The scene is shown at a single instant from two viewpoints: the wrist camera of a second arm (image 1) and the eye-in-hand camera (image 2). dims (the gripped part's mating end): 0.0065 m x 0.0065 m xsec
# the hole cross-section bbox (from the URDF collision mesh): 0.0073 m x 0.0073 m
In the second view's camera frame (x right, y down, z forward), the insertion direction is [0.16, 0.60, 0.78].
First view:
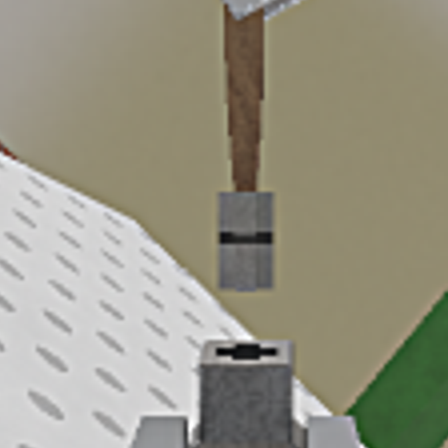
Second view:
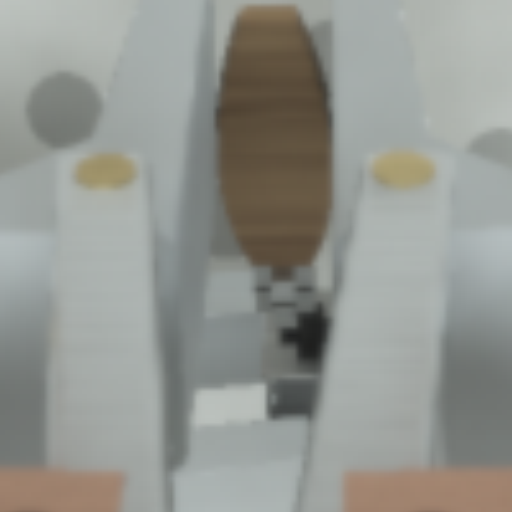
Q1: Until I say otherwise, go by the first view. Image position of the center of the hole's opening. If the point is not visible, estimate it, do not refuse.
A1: (246, 351)
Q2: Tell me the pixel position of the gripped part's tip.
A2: (246, 289)
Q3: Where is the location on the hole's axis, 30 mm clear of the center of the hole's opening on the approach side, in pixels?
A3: (244, 100)
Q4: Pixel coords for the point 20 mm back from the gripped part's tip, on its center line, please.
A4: (245, 119)
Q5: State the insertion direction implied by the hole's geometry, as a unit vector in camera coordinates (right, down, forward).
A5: [0.00, 0.96, 0.29]
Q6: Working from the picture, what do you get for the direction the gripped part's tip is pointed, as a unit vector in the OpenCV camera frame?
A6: [0.01, 0.99, 0.15]
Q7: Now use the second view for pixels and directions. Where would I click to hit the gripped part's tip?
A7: (285, 303)
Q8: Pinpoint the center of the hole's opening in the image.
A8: (310, 332)
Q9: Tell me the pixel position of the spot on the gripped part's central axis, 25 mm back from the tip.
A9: (278, 193)
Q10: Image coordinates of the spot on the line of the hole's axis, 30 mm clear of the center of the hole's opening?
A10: (261, 207)
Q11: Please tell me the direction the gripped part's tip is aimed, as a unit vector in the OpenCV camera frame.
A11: [0.01, 0.61, 0.79]
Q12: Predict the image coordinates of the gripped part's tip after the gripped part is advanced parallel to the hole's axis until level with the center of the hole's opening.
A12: (297, 333)
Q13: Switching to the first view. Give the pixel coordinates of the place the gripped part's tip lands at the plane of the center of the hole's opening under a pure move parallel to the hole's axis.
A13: (247, 354)
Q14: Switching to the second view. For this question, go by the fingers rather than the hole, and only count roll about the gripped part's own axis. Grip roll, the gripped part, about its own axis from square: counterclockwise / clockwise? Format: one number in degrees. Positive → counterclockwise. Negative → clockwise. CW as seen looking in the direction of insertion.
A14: 0.0
